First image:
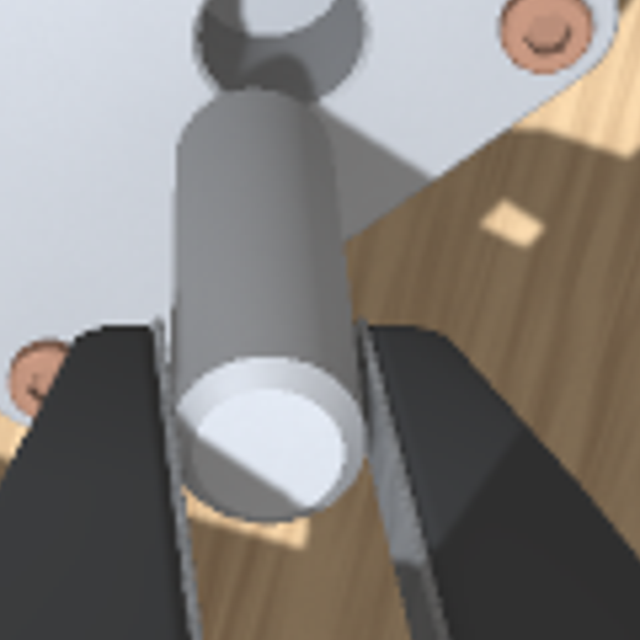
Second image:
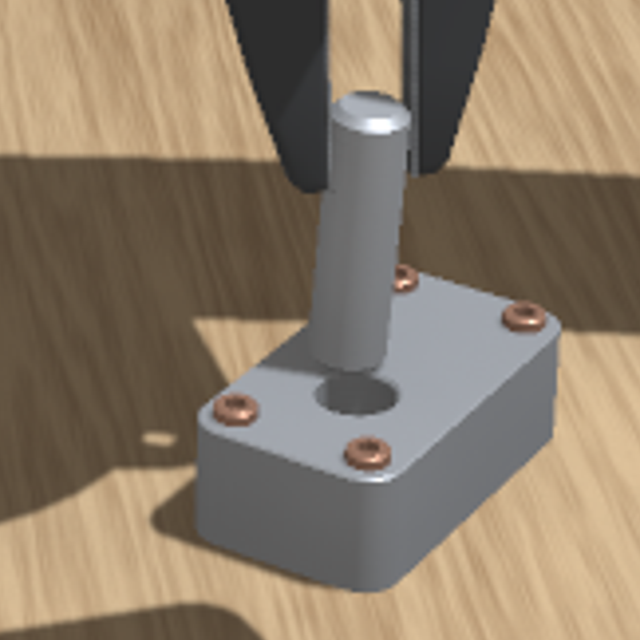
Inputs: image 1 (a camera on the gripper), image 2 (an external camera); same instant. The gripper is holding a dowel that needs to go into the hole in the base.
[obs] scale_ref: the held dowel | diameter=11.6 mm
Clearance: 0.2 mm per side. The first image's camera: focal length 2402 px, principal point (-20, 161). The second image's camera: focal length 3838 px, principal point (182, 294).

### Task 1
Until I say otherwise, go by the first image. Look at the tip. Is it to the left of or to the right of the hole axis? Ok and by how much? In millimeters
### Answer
Left, 3.3 mm
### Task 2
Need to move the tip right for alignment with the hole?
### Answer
Yes
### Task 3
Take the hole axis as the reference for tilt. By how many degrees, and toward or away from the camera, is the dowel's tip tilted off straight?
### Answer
2 degrees, away from the camera.
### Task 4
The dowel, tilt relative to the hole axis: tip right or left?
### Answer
Right
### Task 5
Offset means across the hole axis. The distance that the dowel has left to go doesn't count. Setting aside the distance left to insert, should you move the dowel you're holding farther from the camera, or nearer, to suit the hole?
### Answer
Nearer
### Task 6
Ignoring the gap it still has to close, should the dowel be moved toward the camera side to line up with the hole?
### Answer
Yes
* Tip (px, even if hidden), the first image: (253, 153)
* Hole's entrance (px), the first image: (281, 37)
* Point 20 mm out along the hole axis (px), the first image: (304, 164)
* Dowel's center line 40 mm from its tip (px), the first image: (267, 438)
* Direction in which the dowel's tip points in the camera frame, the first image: [0.08, -0.42, 0.90]
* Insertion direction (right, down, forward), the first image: [0.04, -0.46, 0.89]
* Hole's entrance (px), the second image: (356, 392)
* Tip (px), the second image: (346, 358)
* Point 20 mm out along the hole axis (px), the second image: (360, 270)
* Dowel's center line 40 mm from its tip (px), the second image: (370, 115)
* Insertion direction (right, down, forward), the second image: [-0.01, 0.88, 0.48]
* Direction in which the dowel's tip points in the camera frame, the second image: [-0.06, 0.86, 0.50]
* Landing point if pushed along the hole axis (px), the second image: (346, 360)
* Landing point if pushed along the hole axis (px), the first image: (253, 150)
